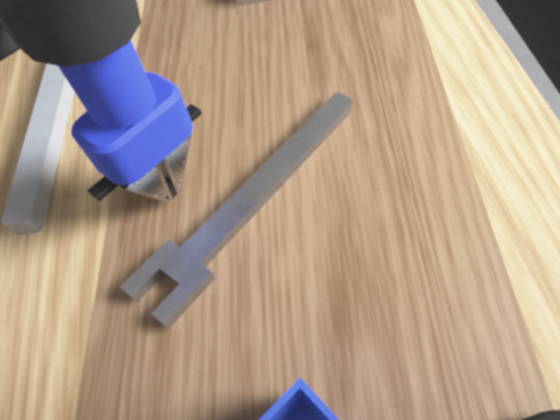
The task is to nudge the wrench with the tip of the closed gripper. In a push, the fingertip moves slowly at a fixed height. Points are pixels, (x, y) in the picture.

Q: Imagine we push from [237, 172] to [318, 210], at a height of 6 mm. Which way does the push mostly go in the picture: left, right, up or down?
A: right

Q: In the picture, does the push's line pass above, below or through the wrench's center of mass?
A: Above it

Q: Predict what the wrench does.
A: It slides, and turns clockwise by about 30° (seen from above).
